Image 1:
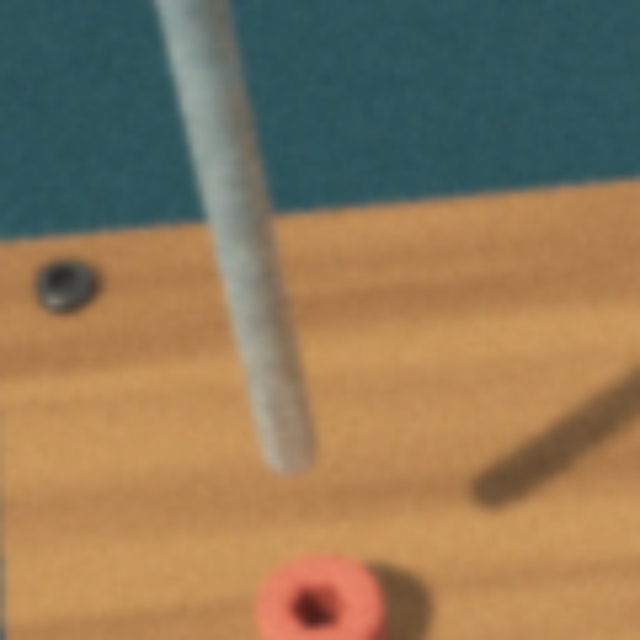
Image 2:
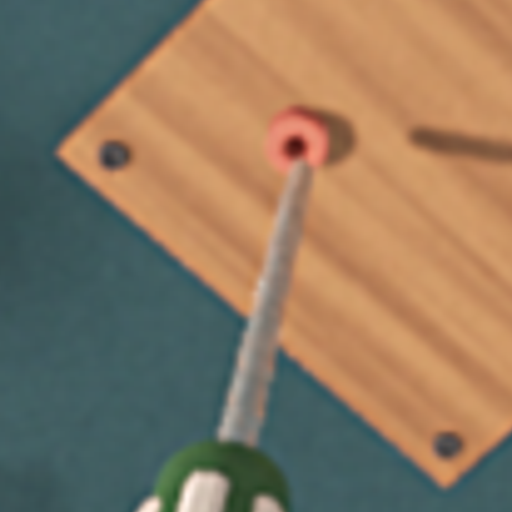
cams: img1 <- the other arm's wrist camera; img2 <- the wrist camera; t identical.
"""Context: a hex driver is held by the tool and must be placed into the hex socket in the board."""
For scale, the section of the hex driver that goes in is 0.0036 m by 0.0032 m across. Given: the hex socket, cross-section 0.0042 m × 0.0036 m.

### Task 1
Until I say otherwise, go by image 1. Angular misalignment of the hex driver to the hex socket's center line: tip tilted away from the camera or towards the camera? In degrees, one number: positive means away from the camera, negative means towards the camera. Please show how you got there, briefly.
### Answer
Tip at (291, 455)
30 mm back along its center line: (226, 157)
If it were straight, that would be at (241, 135)
The difference has a component of 19.5 px towards the camera
At about 13.49 px/mm, that's 19.5 / 13.49 = 1.4 mm
Its rear end leans asin(1.4 / 30) = 3° that way, so its tip points away from the camera
Final answer: 3

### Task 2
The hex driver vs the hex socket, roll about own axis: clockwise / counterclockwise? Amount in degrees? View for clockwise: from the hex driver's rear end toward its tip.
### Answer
Unclear from this view: somewhere between 9 degrees clockwise and 20 degrees counterclockwise. A closer look or another angle would help.

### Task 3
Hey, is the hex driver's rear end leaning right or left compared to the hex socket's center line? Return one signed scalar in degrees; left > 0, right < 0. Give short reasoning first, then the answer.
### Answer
Tip at (291, 455)
30 mm back along its center line: (226, 157)
If it were straight, that would be at (241, 135)
The difference has a component of 17.9 px left
At about 17.67 px/mm, that's 17.9 / 17.67 = 1.0 mm
Its rear end leans asin(1.0 / 30) = 2° that way, so its tip points right
Final answer: 2

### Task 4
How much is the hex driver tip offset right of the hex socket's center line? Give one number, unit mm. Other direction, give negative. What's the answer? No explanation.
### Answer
-0.3

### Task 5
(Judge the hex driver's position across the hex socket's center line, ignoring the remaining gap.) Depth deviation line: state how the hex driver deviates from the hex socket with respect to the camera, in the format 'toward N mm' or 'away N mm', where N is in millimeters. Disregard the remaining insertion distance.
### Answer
away 2.5 mm

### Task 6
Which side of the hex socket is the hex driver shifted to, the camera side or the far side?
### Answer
The far side, 2.5 mm.

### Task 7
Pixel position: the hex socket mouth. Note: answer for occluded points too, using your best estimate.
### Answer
(319, 602)

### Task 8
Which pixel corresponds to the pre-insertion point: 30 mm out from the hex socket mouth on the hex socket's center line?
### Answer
(274, 316)

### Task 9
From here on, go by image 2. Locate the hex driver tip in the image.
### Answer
(302, 170)

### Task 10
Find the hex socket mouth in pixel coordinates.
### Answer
(296, 148)

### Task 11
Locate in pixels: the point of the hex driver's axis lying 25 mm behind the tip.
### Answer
(283, 252)

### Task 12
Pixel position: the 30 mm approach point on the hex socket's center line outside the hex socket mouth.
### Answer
(286, 237)

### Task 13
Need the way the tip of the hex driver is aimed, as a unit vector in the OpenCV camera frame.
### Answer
[0.02, -0.35, 0.94]

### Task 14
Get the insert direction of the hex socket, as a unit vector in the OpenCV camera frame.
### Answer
[-0.04, -0.34, 0.94]

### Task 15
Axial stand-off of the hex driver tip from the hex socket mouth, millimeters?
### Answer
13.1 mm

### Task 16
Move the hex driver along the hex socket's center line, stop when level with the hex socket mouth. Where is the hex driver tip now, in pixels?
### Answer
(306, 134)

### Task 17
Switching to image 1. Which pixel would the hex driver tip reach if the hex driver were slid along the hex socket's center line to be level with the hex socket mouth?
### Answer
(310, 573)

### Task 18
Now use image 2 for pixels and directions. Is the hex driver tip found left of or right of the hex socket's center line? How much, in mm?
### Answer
1.2 mm right

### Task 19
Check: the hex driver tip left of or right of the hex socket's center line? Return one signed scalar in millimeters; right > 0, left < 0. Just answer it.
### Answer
1.2

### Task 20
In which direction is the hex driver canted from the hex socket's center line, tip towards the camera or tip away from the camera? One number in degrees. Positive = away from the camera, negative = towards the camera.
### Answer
-1
